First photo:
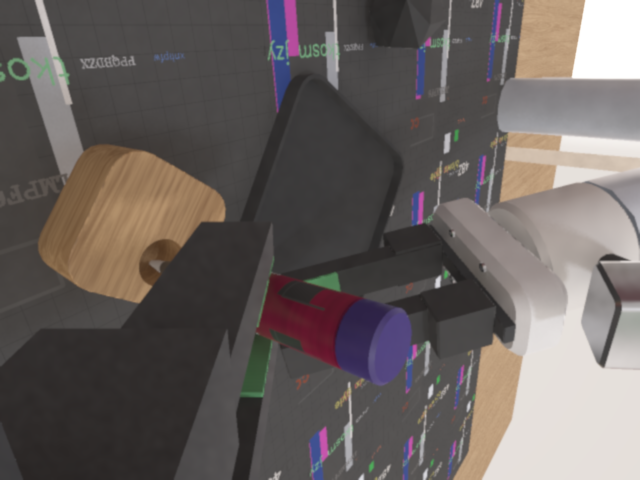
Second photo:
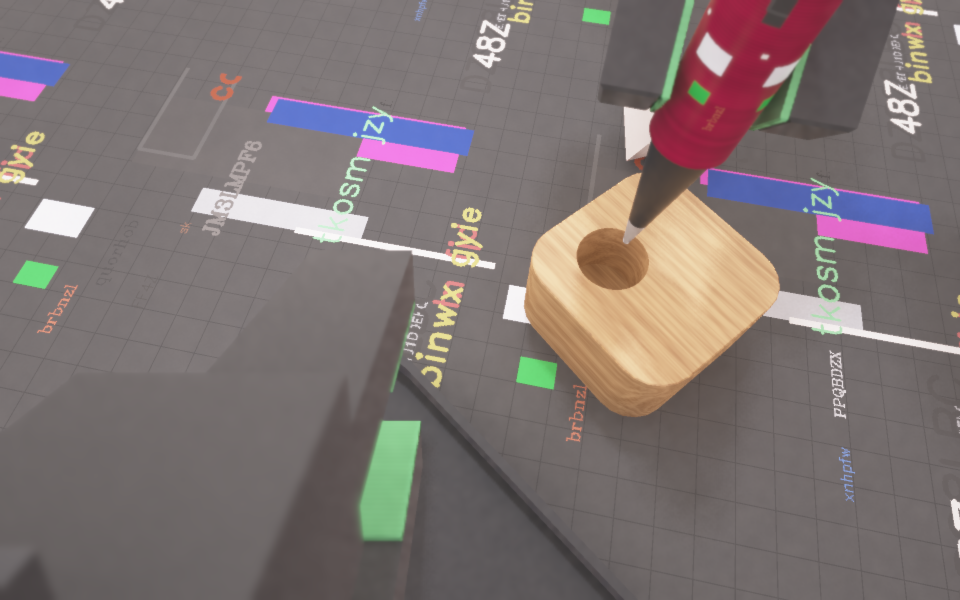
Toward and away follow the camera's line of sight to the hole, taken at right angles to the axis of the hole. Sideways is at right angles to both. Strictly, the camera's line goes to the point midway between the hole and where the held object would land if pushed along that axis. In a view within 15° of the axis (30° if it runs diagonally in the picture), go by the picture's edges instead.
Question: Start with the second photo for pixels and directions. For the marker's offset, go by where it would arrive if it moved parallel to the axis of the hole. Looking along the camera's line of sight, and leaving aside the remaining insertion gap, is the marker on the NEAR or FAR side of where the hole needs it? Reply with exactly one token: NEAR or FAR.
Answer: FAR

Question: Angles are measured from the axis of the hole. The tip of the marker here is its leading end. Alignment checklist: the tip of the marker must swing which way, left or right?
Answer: right

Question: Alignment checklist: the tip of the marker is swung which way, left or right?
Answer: left

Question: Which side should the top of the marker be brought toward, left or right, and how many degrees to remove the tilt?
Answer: Left, 5°

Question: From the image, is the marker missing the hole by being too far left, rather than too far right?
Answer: No
